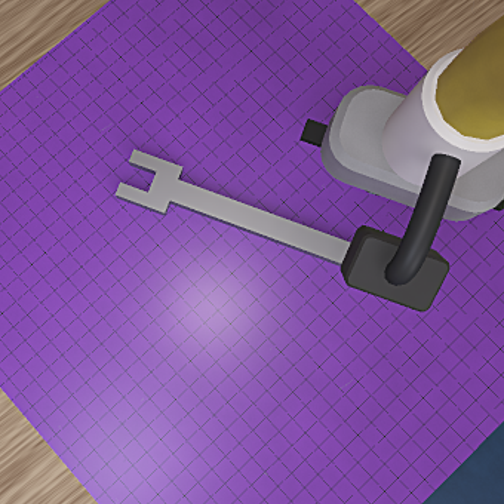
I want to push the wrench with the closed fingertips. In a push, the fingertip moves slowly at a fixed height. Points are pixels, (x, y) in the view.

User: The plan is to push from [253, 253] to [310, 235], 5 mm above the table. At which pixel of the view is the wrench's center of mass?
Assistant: [241, 216]

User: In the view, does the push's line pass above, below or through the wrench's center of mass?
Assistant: Below it

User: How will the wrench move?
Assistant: It slides, and turns counterclockwise by about 10° (seen from above).
